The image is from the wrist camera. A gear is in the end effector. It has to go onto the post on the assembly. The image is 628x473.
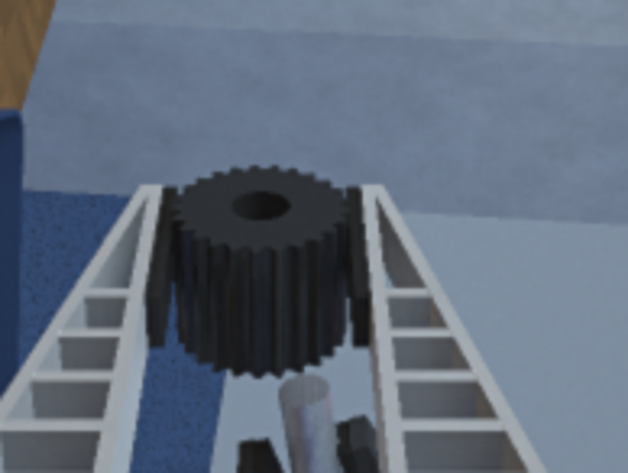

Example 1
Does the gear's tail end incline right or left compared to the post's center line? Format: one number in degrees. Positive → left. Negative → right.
-8
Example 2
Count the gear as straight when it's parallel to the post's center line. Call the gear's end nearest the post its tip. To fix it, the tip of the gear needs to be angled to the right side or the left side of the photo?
It needs to be angled to the right side.
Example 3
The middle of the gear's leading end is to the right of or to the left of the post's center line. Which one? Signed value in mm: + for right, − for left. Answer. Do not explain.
-4
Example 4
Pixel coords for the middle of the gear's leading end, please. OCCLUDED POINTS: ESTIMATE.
(262, 328)
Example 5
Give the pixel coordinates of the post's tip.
(303, 389)
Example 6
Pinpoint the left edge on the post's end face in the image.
(278, 394)
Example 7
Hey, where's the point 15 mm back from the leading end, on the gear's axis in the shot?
(261, 234)
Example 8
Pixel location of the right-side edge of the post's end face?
(329, 385)
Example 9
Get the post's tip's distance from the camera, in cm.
20.0 cm
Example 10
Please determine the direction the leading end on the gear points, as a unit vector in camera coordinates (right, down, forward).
[0.00, 0.90, 0.44]
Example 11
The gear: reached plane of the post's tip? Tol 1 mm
no
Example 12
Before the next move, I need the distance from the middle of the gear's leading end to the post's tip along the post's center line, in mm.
11 mm
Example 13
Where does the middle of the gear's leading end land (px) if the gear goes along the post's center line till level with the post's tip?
(273, 393)
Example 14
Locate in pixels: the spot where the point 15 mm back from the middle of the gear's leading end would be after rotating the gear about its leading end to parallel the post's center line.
(246, 234)
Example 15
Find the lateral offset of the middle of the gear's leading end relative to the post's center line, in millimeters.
4 mm
